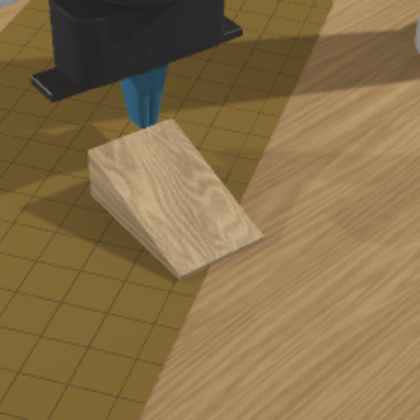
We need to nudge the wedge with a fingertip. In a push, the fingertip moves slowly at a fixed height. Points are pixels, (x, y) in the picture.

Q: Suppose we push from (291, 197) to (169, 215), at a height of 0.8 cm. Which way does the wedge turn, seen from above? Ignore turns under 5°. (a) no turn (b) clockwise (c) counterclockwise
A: b
